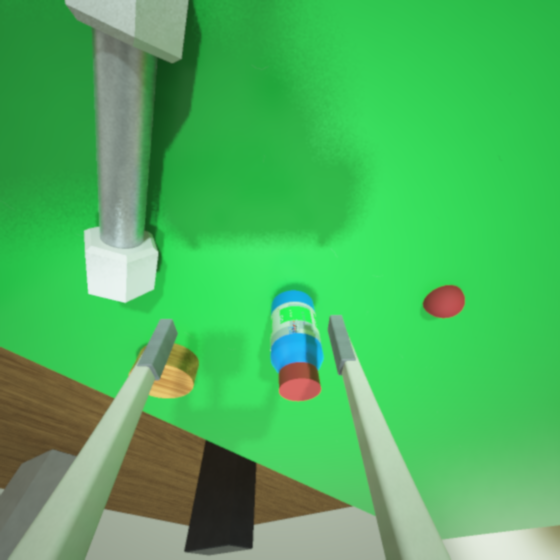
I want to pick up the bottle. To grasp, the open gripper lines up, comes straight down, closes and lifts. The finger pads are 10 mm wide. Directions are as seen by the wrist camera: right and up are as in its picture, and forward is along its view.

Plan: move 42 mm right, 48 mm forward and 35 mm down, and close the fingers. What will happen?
It's held firmly, and lifts cleanly.
